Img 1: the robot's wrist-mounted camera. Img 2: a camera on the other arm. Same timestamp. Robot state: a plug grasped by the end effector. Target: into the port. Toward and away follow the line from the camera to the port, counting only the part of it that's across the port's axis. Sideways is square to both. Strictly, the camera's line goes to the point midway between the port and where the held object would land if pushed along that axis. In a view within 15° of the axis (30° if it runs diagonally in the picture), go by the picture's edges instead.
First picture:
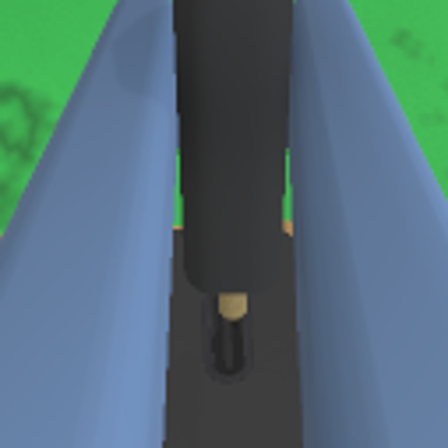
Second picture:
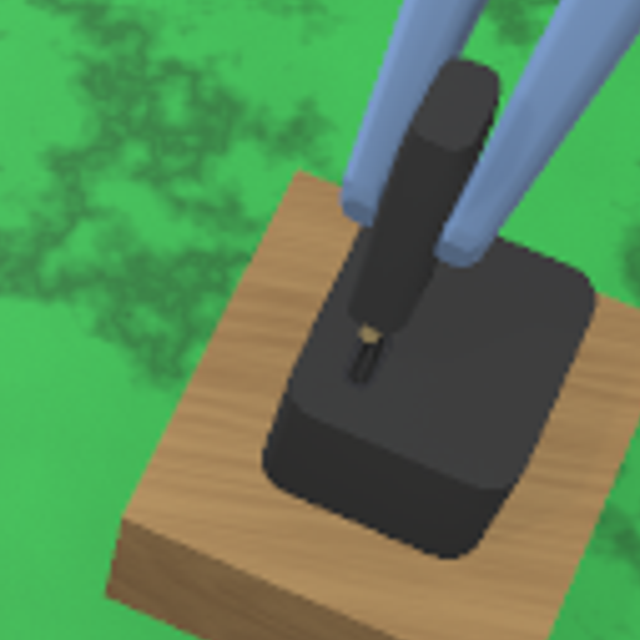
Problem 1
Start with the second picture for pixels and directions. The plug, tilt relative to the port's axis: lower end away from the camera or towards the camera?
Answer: away
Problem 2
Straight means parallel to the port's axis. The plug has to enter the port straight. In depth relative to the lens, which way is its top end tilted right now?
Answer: Toward the lens
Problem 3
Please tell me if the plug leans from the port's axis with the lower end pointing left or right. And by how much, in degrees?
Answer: right, 1 degree
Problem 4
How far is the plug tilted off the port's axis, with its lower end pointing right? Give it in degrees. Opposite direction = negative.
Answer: 1
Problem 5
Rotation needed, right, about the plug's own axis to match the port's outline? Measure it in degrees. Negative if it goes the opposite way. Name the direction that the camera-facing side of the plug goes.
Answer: 3
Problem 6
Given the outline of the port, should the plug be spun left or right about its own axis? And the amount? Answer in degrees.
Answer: right, 3 degrees
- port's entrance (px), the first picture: (227, 333)
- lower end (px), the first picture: (232, 281)
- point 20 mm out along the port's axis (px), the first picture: (222, 220)
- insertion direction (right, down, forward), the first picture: [0.02, 0.60, 0.80]
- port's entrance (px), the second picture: (367, 357)
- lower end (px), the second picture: (379, 317)
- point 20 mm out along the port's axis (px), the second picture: (402, 274)
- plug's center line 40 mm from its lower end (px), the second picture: (444, 138)
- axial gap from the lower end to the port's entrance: 9.6 mm
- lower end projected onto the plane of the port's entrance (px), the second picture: (363, 355)
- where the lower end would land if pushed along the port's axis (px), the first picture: (234, 332)
